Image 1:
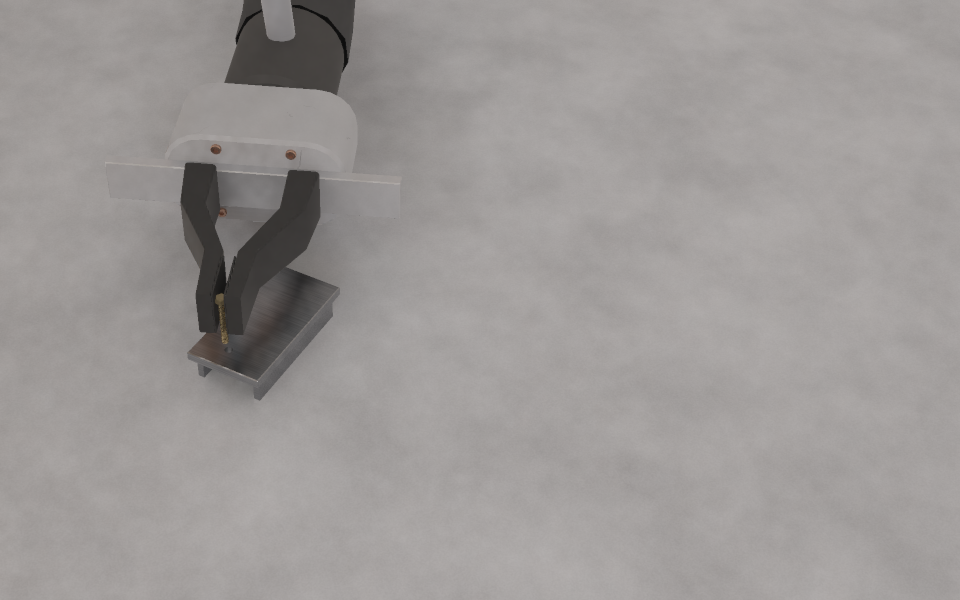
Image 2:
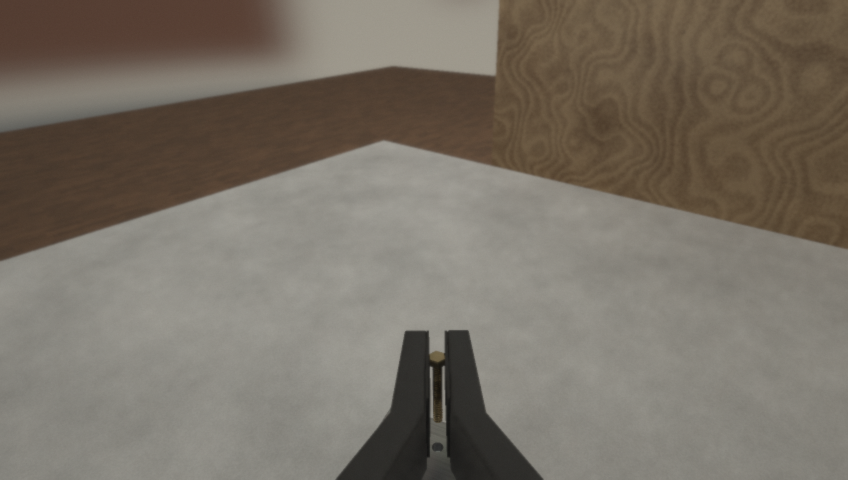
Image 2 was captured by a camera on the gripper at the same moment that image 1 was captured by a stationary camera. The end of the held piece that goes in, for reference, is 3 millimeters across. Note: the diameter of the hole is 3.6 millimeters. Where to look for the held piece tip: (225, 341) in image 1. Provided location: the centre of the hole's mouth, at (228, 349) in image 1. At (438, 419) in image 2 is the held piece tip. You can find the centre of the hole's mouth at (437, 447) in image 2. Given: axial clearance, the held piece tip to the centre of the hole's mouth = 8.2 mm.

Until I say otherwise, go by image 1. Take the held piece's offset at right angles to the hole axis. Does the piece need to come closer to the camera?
No.

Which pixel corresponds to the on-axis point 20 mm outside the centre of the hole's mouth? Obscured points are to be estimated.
(225, 316)

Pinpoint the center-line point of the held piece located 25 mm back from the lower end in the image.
(221, 298)

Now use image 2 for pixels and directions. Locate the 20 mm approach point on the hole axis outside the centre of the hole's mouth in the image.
(436, 401)

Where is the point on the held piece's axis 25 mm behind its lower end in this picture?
(437, 357)

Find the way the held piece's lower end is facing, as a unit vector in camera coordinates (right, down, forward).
[0.02, 0.88, 0.47]

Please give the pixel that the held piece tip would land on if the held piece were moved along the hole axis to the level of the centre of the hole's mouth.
(438, 437)

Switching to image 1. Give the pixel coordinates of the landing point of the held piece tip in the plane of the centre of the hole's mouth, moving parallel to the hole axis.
(226, 355)
